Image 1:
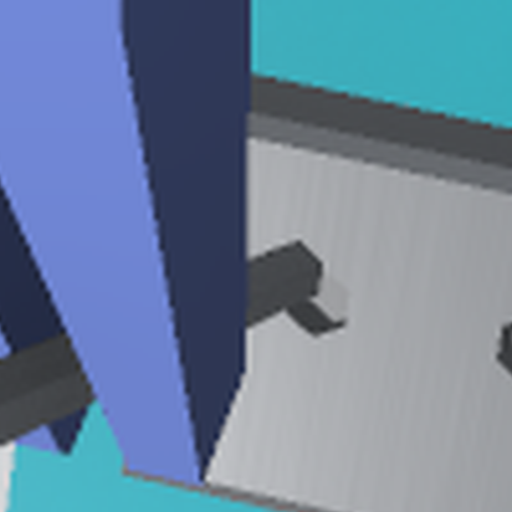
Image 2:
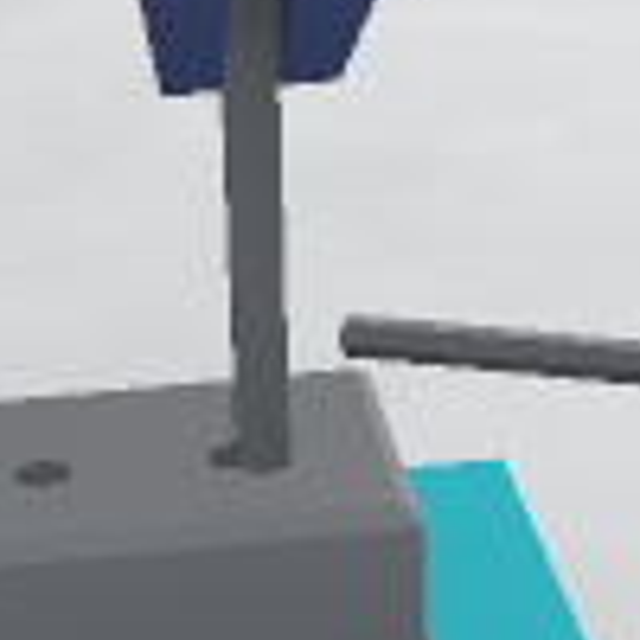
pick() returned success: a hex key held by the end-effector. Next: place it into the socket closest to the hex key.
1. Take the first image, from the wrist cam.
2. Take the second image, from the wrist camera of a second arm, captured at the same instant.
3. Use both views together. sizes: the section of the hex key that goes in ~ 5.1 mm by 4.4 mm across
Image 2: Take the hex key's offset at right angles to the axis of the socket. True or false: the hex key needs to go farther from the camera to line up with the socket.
True
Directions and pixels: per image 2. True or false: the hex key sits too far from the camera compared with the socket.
False
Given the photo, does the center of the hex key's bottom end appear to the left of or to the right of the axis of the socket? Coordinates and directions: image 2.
Right
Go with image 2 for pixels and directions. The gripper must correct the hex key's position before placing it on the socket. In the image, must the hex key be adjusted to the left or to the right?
To the left
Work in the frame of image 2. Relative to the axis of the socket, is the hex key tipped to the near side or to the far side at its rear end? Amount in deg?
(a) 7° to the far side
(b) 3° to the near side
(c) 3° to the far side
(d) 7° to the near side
b
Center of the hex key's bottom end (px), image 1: (295, 272)
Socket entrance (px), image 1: (318, 302)
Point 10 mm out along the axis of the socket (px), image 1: (279, 328)
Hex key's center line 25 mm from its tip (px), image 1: (187, 319)
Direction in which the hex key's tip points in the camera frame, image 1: [0.18, -0.17, 0.97]
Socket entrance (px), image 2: (237, 456)
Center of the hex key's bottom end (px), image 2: (263, 461)
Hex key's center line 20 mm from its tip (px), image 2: (255, 247)
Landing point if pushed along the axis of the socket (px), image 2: (263, 464)
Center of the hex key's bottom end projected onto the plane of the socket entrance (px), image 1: (296, 271)
